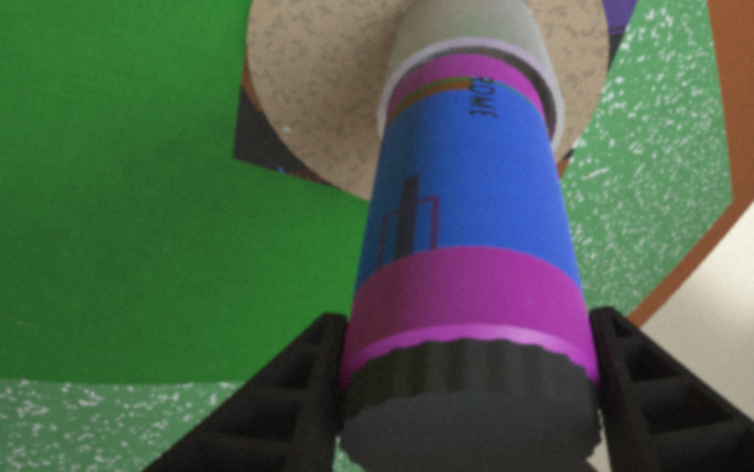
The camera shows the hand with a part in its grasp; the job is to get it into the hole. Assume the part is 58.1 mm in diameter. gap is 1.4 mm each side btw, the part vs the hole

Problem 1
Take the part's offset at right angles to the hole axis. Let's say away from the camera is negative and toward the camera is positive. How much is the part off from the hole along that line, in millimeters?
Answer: +2 mm
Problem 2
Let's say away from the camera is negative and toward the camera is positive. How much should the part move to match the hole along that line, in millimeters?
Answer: -2 mm
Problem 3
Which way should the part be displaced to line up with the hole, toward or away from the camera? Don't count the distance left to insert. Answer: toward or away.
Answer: away
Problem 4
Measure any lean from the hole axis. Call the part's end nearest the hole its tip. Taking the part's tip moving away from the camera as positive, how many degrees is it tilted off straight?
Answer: -3°
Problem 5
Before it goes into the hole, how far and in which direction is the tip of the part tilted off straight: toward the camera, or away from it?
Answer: 3° toward the camera
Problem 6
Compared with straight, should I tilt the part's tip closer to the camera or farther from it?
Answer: Farther from the camera.
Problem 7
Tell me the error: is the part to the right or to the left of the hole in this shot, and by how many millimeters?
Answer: To the left, 2 millimeters
